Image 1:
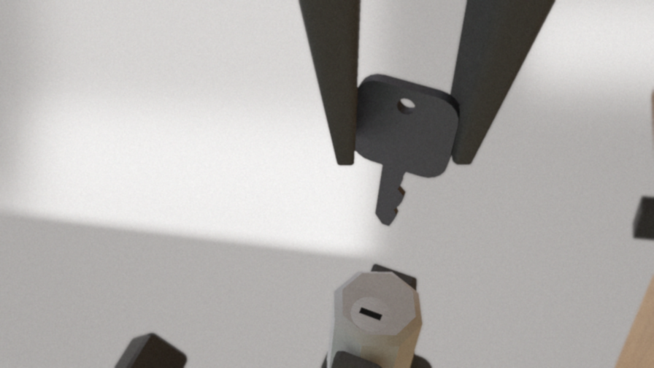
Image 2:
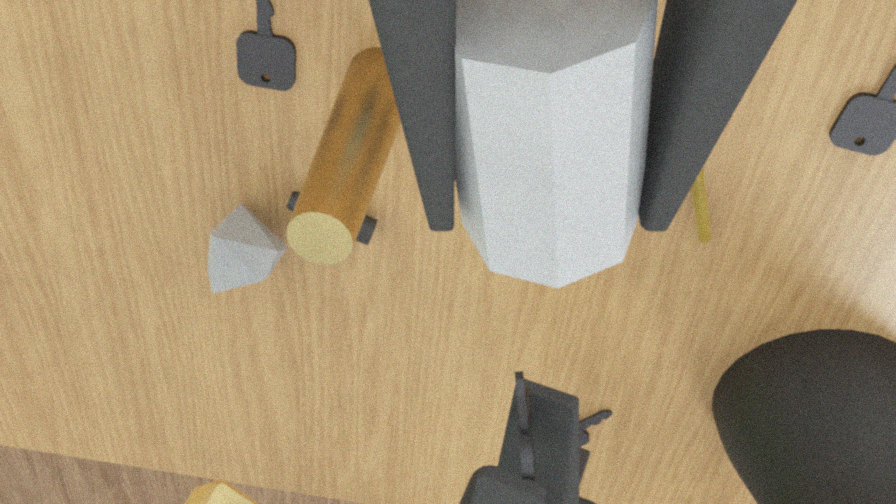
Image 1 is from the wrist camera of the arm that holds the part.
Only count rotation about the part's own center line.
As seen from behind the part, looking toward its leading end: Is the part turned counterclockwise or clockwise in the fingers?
Clockwise
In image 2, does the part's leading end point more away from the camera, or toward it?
Toward
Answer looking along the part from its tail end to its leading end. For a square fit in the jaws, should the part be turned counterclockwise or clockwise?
Counterclockwise
